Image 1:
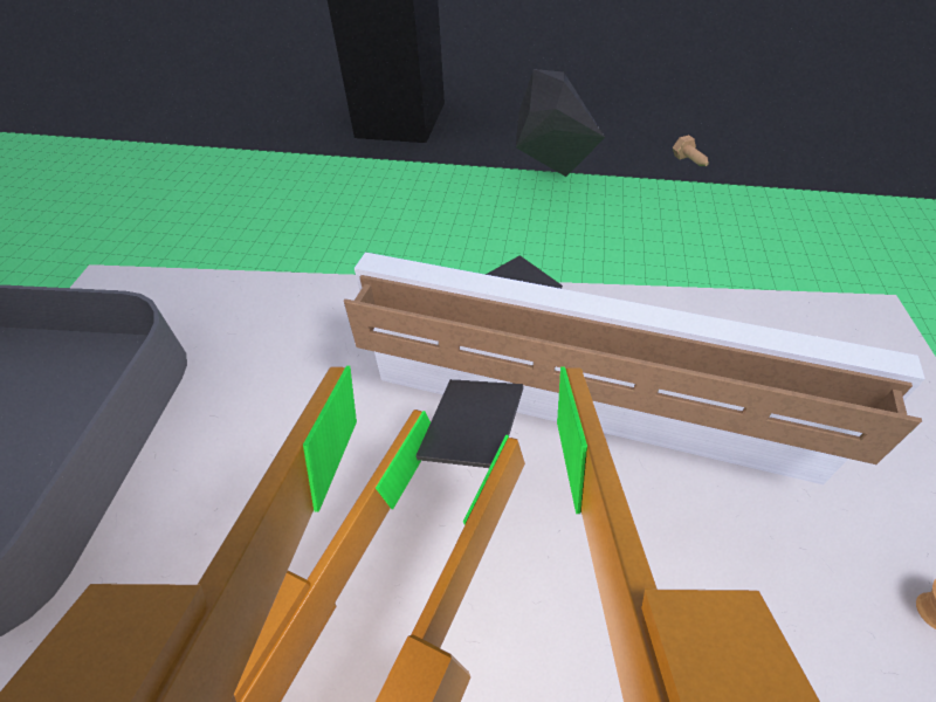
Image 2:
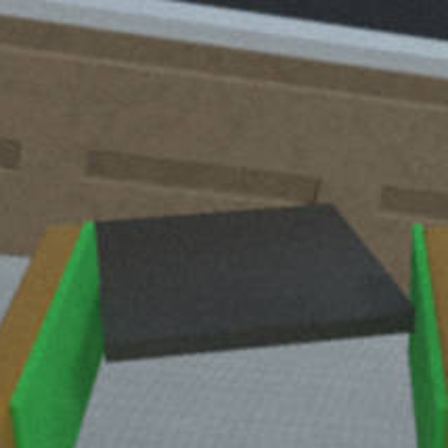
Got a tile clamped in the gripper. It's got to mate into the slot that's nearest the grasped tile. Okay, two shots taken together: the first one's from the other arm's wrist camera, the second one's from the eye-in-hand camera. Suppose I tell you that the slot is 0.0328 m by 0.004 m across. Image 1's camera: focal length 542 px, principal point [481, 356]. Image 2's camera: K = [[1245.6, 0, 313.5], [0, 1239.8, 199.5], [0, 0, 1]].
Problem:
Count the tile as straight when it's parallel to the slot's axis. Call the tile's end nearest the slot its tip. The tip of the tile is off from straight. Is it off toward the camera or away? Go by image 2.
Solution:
away

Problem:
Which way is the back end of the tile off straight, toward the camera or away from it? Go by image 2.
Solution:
Toward the camera, by 6°.

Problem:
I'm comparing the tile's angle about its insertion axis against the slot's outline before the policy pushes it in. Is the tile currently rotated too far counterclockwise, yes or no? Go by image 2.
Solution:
Yes.

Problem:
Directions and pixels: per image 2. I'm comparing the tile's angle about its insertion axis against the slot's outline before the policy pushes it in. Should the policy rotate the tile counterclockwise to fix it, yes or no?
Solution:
No.

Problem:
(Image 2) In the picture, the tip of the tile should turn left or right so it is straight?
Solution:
right
